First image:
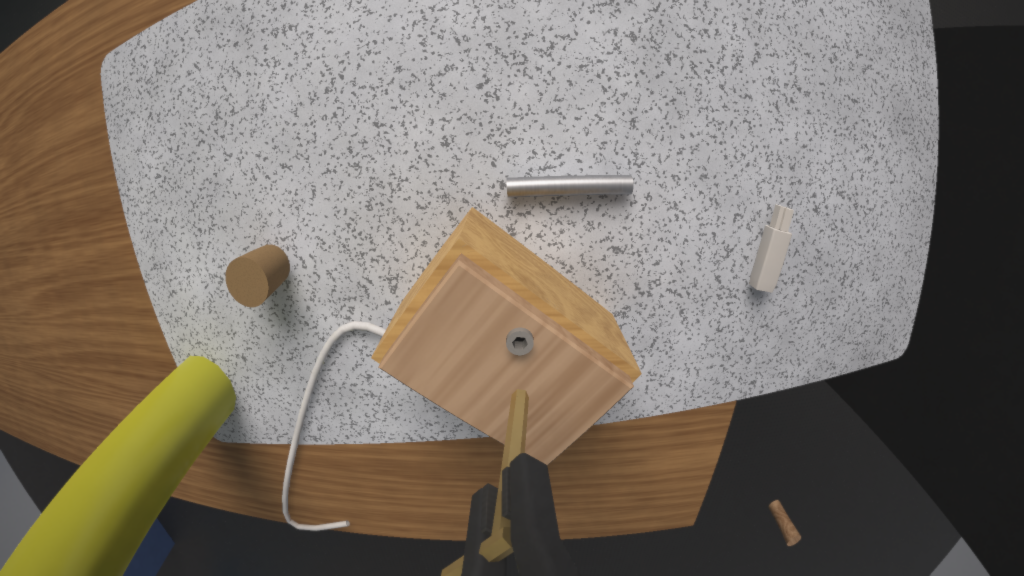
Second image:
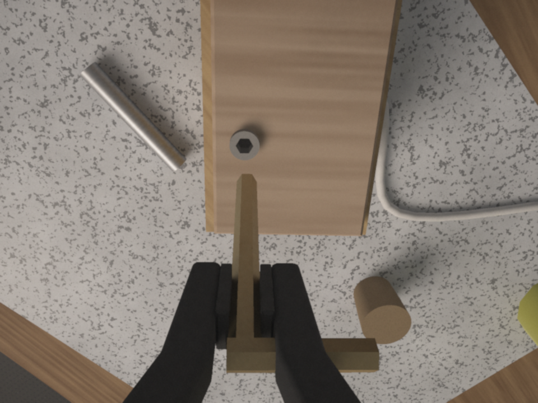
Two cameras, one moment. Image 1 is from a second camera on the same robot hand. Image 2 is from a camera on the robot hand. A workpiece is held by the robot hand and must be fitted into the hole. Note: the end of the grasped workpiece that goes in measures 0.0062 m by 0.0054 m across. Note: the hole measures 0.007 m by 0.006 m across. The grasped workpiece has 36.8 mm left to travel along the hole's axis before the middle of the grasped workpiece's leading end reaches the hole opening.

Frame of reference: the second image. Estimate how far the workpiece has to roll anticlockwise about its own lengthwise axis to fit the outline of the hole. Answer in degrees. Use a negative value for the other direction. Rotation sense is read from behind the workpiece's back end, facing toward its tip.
0

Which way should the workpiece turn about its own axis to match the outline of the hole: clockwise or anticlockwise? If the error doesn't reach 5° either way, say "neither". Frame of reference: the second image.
neither

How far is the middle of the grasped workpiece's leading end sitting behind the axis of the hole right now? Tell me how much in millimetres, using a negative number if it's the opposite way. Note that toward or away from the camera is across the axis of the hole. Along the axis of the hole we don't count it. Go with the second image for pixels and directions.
-0.2

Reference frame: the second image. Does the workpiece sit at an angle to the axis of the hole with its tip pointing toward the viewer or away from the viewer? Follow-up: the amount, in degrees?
Toward, 5°
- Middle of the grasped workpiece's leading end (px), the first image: (520,395)
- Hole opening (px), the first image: (519,343)
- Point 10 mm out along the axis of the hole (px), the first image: (520,355)
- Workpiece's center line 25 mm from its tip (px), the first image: (515,438)
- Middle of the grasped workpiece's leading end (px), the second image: (246,181)
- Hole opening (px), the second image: (244,146)
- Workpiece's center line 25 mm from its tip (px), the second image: (246,225)
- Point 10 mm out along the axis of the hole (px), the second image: (244,154)
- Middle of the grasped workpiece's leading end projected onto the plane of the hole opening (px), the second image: (247,145)
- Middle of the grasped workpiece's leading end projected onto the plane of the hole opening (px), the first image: (518,345)
